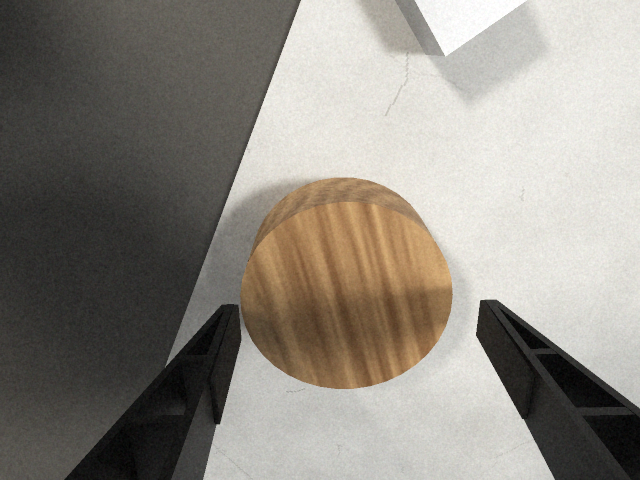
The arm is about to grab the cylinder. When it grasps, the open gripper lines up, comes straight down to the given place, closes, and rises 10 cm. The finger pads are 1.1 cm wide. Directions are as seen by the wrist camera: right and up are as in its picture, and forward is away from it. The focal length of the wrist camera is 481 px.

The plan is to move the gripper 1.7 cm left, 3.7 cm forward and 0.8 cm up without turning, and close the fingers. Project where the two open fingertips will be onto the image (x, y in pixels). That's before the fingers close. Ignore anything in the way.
[208, 280] and [392, 277]

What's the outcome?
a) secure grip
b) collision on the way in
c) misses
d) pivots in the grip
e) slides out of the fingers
b

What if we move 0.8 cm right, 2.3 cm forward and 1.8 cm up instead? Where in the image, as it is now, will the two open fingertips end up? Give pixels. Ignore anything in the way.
[278, 250] and [479, 246]

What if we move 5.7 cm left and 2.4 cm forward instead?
[72, 309] and [272, 305]
